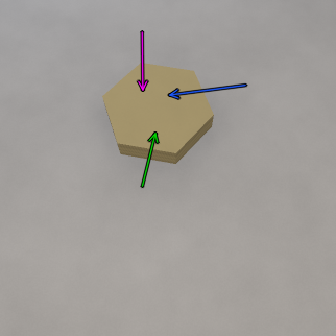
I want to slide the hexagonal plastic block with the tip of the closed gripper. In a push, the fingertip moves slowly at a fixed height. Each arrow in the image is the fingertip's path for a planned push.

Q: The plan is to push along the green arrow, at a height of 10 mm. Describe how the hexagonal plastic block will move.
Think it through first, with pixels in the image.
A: The push goes from (142, 186) to (155, 133).
In the image, it goes mostly up.
The center of mass is at (157, 111).
The push's line passes through the center of mass.
Pushing up, through the center of mass, slides it with almost no turn.
Answer: It slides along with almost no turn.
